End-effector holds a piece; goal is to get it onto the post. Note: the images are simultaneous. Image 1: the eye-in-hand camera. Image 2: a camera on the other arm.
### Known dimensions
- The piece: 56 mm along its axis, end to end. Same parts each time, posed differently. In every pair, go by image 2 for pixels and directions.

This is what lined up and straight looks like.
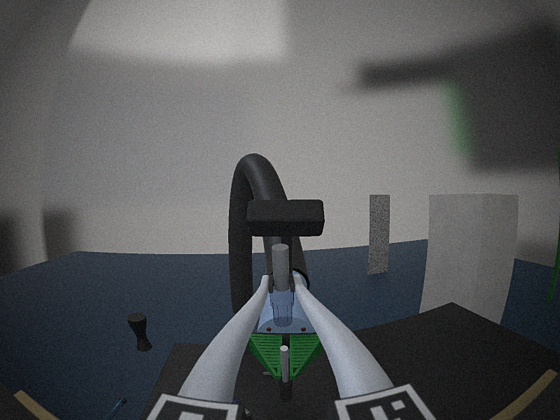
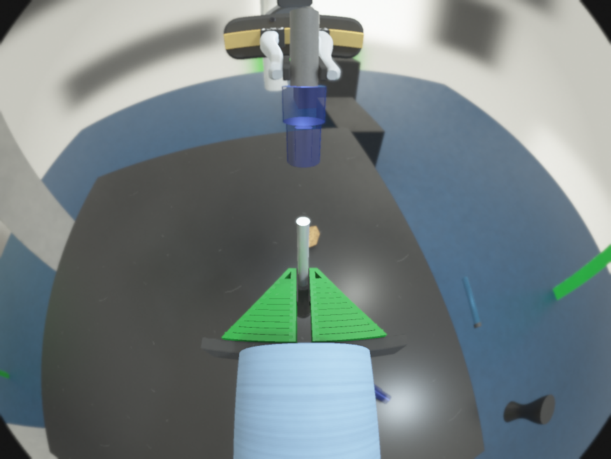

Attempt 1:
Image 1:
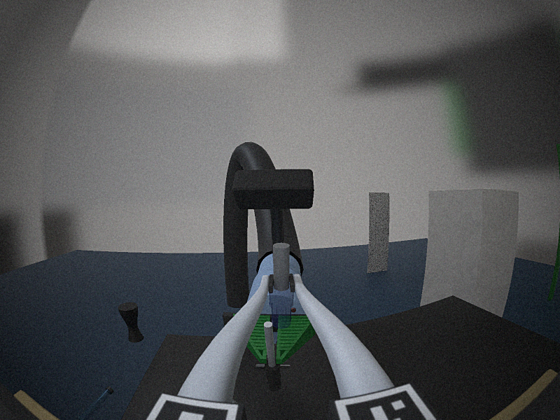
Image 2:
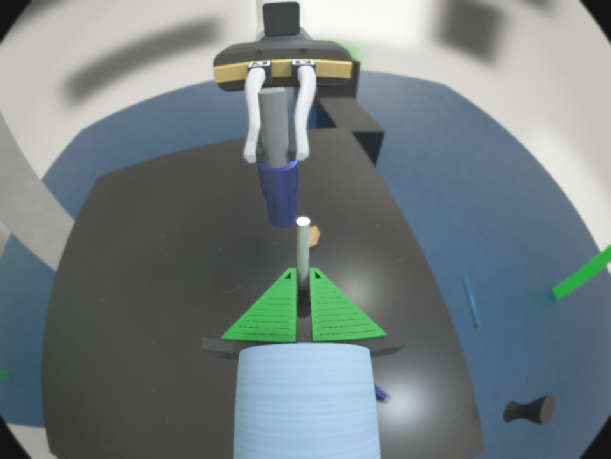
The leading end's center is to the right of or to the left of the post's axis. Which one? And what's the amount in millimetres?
9.0 mm left
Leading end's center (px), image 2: [283, 219]
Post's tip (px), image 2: [303, 221]
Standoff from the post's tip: 1.3 mm

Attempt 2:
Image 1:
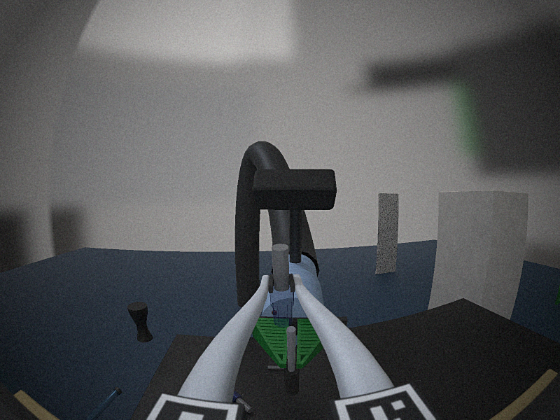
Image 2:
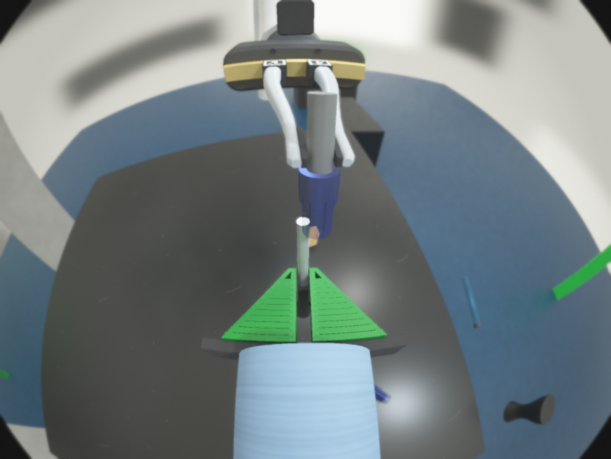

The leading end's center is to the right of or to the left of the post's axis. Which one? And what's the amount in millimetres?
6.0 mm right
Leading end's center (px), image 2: [316, 230]
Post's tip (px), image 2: [303, 221]
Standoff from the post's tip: 0.6 mm

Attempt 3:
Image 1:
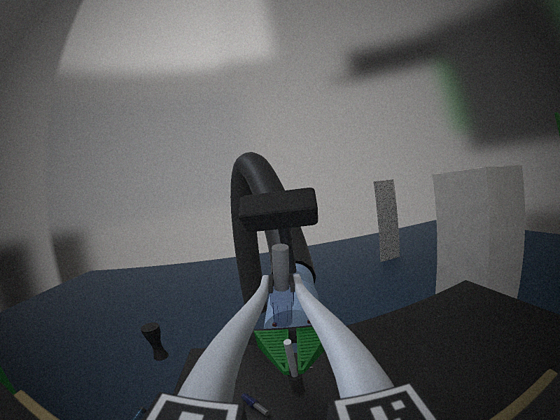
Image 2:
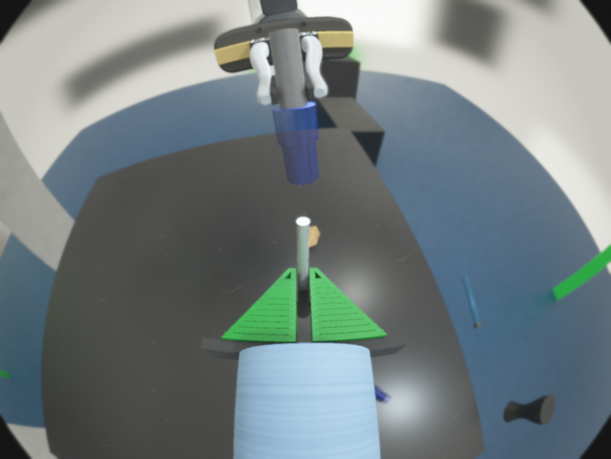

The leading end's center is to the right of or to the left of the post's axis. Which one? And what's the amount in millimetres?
0.1 mm left
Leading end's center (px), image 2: [303, 177]
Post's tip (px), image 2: [303, 221]
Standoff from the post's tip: 22.3 mm
